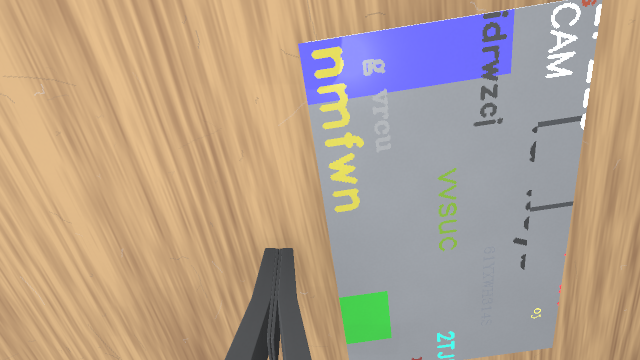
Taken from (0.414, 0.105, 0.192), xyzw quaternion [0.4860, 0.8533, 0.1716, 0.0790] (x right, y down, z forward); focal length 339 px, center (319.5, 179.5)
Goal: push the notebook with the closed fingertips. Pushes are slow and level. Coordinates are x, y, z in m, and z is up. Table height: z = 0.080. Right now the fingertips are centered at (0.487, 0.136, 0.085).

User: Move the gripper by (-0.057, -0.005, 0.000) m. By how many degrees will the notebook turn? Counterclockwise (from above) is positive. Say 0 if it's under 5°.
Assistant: -14

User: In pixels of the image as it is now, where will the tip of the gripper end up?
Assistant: (350, 132)

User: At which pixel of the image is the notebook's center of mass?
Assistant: (444, 218)

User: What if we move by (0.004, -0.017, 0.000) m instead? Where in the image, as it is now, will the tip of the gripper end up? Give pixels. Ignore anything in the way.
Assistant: (235, 256)
